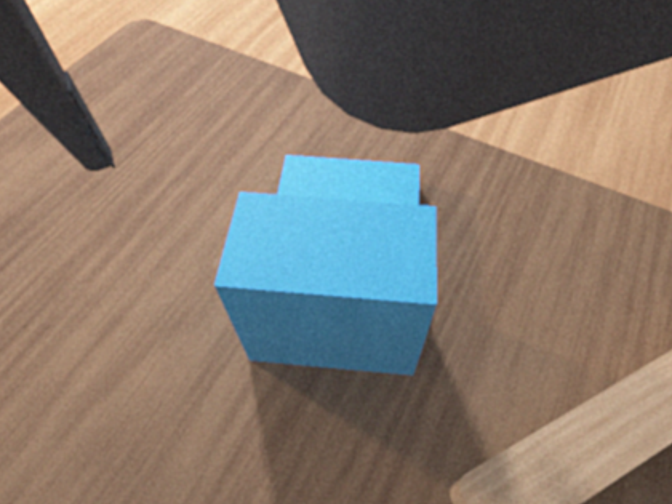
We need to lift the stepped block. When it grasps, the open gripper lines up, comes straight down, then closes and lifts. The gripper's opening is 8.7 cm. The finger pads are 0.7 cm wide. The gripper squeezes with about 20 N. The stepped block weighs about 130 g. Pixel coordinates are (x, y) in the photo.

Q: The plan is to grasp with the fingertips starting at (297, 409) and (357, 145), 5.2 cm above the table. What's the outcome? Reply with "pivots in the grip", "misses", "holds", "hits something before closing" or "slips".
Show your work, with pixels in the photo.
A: Way in: clear.
The fingers overlap it by 0.7 cm from their tips.
Width at the pads: 3.1 cm
Once gripped, the pads press on it about 5° from head-on.
Weight: about 130 g
Center of mass: (337, 269), 1.2 cm horizontally from the middle of where it's gripped
The pads can hold that.
Answer: holds
